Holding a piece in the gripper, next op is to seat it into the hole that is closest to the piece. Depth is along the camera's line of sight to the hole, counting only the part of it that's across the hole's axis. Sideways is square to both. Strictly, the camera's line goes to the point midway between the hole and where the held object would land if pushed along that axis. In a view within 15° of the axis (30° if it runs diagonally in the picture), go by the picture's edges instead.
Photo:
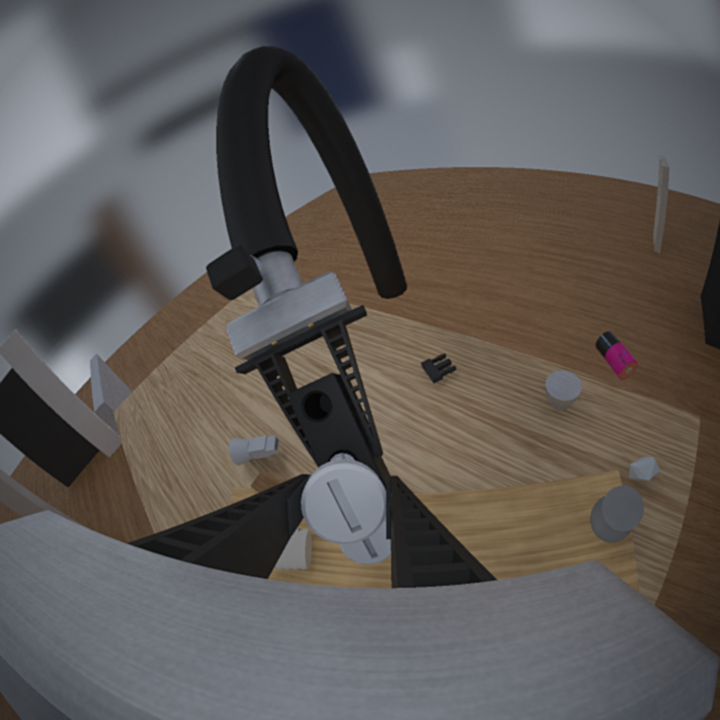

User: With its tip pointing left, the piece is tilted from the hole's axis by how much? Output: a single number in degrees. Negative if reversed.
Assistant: +5
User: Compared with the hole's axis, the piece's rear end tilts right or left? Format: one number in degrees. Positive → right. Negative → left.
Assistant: +5
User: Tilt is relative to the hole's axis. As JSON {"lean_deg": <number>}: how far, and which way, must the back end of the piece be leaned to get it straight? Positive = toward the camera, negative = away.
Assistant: {"lean_deg": -7}
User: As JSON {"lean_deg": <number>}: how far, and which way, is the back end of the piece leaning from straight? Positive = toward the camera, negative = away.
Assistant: {"lean_deg": 7}
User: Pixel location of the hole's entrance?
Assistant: [343, 464]
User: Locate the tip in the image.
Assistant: [342, 466]
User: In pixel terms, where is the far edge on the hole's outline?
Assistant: [337, 476]
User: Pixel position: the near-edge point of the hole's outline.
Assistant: [349, 453]
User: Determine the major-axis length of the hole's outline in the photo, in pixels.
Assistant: 27
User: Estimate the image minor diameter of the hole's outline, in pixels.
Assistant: 25
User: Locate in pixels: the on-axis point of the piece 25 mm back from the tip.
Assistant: [342, 472]
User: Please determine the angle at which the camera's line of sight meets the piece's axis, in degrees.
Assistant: 10
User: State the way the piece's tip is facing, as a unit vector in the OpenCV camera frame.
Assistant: [-0.06, 0.15, 0.99]
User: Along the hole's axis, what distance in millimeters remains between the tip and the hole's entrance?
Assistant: Unclear from this far: about 0 to 10 mm. A closer look would help.
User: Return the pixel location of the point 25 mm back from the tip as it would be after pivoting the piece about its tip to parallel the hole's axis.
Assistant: [337, 474]
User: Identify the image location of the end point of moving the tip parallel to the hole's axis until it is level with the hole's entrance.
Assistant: [343, 464]
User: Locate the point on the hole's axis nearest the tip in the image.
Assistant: [342, 466]
